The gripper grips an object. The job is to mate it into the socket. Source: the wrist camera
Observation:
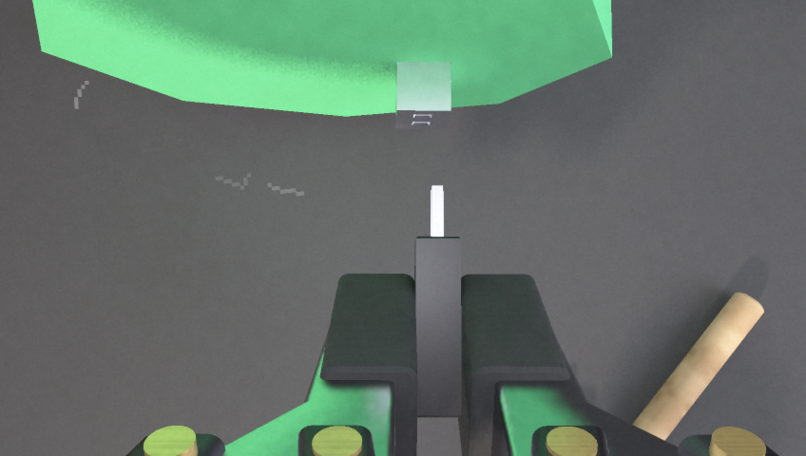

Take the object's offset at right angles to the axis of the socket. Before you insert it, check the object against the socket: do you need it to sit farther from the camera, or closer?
Farther
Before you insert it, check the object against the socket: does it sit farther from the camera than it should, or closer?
Closer
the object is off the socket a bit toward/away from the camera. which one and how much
toward, 4 mm
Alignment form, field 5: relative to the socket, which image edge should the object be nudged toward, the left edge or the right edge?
Left edge
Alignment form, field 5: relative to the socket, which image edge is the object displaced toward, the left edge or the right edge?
Right edge
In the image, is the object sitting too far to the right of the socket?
Yes
